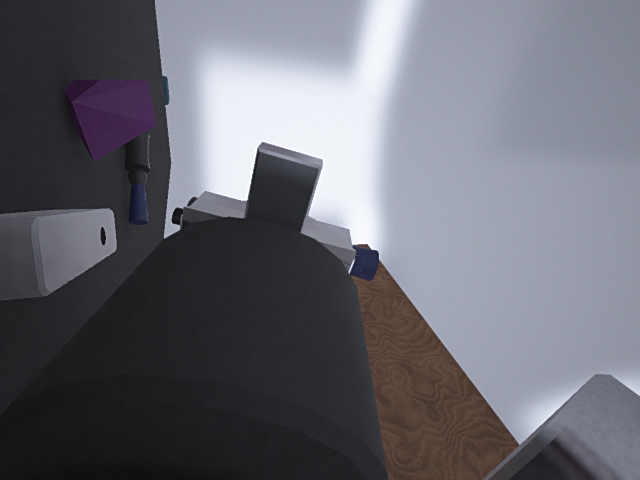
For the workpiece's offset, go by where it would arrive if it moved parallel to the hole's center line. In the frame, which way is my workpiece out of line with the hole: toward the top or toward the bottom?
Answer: top
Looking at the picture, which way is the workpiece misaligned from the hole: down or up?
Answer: Up
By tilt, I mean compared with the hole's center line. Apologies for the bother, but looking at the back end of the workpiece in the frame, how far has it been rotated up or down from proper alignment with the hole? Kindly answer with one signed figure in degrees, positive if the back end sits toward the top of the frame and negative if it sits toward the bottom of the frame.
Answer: -17°
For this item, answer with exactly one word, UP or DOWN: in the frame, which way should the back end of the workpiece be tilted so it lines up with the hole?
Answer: UP
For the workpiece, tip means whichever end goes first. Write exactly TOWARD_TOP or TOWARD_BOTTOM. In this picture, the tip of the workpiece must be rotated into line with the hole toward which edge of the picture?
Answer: TOWARD_BOTTOM
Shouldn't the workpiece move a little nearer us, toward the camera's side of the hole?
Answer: No
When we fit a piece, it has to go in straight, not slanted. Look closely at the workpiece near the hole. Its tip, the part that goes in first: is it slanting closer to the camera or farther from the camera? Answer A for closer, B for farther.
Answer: B
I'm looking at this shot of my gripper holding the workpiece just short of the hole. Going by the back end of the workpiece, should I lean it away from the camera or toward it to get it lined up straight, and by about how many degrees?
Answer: Away from the camera, 14°
